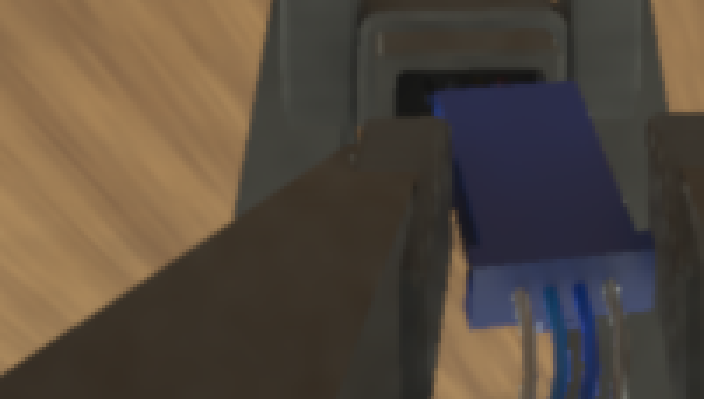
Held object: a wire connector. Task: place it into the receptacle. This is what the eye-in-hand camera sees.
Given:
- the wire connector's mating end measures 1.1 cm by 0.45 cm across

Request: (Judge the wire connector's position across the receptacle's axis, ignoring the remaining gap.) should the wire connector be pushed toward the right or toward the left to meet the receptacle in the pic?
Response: toward the left
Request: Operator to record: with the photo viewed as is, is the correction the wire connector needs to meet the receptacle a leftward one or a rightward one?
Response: Leftward
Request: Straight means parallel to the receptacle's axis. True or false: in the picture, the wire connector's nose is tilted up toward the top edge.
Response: True
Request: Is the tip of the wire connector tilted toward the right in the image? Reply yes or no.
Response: no
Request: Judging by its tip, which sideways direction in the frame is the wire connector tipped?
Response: Left
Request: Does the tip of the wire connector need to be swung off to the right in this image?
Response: Yes.
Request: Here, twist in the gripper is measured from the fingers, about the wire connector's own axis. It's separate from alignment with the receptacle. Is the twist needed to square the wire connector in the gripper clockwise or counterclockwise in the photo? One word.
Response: counterclockwise
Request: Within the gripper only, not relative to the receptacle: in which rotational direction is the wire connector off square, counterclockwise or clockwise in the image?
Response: Clockwise
